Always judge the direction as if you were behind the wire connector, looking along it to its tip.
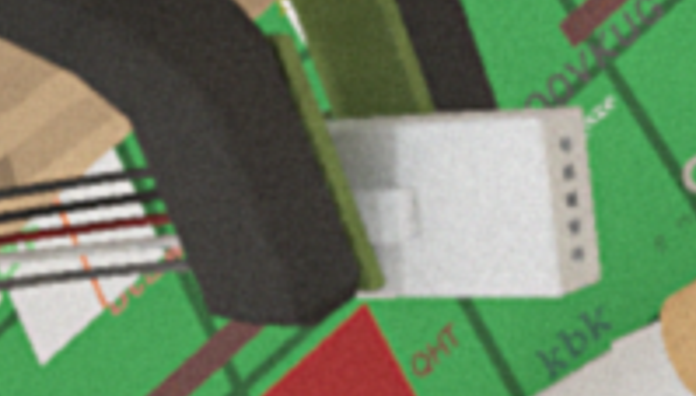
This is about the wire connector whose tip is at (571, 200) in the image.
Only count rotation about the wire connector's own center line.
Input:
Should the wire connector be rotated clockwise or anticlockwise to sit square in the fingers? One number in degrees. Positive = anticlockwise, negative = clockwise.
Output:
-17
